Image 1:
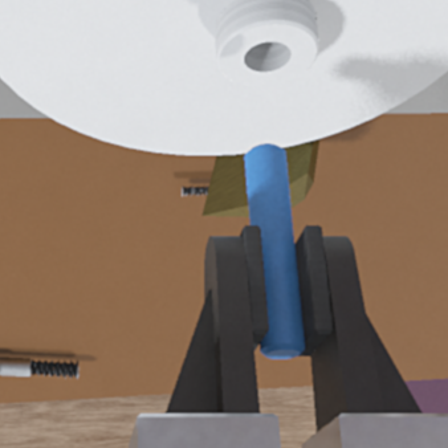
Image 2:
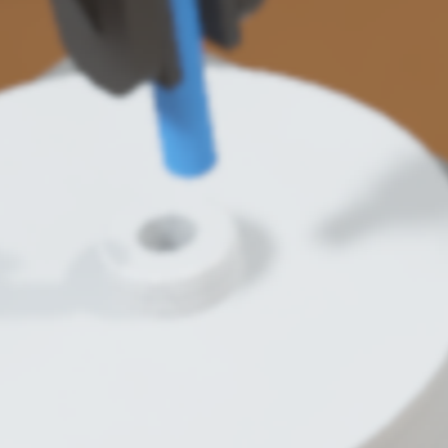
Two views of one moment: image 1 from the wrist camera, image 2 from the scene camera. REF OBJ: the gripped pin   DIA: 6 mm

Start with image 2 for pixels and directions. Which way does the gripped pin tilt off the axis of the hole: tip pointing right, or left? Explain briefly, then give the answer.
Tip at (191, 166)
10 mm back along its center line: (179, 89)
If it were straight, that would be at (174, 88)
The difference has a component of 4.6 px right
At about 9.76 px/mm, that's 4.6 / 9.76 = 0.5 mm
Its back end leans asin(0.5 / 10) = 3° that way, so its tip points left
Final answer: Left
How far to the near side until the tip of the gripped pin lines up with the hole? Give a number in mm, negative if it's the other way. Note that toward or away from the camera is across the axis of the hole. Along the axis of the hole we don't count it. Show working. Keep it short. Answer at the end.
Image 2: tip at (191, 166), hole at (166, 233)
Image 1: tip at (264, 151), hole at (267, 57)
Let g be the gap along the axis, d the offset away from image 2's camera, and s the offset to the right in image 2
s ≈ 4.1 mm
In image 2 it looks 6.3 mm out along the axis: 0.79 g + 0.61 d = 6.3
In image 1 it looks 13.4 mm out along the axis: 0.78 g - 0.39 d + 0.48 s = 13.4
Solving: g = 12.0 mm, d = -5.3 mm
Final answer: -5.3
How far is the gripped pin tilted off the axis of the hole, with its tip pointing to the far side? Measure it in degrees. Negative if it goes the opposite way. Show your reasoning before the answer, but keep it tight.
If it were straight, the gripped pin would be seen about 53° from end-on
It's seen about 52° from end-on
Its back end leans 53 - 52 = 1° to the near side, so its tip points to the far side
Final answer: 1
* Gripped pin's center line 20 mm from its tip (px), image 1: (275, 276)
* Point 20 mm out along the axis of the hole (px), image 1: (276, 174)
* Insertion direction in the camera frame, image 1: [0.03, -0.92, 0.39]
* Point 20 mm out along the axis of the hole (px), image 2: (131, 82)
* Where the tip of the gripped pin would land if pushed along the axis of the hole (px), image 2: (211, 255)
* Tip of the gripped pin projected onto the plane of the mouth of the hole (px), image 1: (259, 85)
